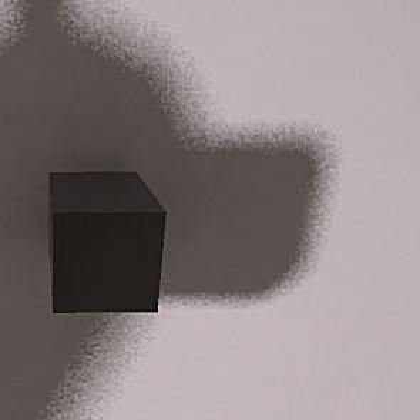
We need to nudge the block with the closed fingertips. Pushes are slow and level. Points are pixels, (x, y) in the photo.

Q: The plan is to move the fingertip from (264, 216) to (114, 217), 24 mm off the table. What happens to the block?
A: It slides, and turns counterclockwise by about 15° (seen from above).
